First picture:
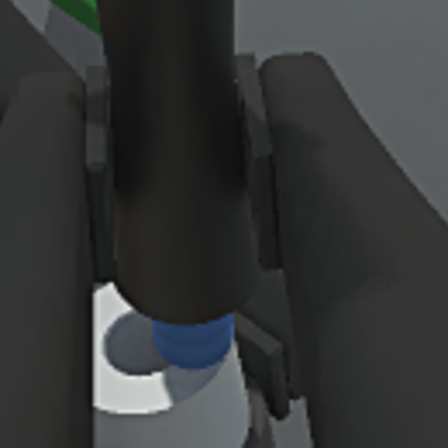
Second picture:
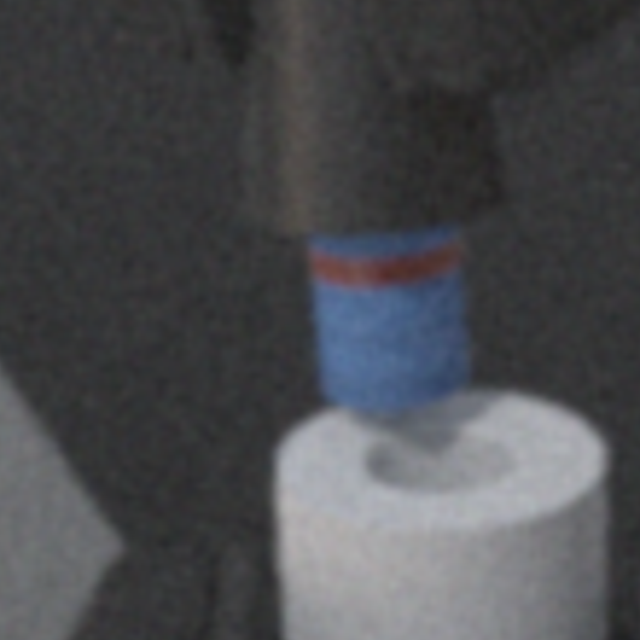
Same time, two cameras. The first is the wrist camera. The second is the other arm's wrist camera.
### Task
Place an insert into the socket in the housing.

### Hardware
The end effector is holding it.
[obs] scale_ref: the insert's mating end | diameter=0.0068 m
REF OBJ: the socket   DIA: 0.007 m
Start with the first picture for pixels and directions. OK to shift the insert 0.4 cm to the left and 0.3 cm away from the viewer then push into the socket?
Not yet. Tilt the insert's back end 6 deg to the left and 4 deg away from the viewer, pivoting on its leading end. Then make that move, and push it straight in.
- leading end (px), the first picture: (193, 337)
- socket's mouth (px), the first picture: (144, 340)
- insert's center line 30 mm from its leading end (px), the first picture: (171, 70)
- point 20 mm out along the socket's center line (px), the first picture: (100, 165)
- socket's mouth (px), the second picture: (440, 457)
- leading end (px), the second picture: (396, 388)
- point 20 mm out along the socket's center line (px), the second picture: (427, 45)
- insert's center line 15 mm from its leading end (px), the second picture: (371, 78)
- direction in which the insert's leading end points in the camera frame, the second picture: [0.08, 0.98, 0.17]
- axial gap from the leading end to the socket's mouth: 0.2 cm
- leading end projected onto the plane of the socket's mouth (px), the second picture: (397, 419)
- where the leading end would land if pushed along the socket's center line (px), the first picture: (196, 351)
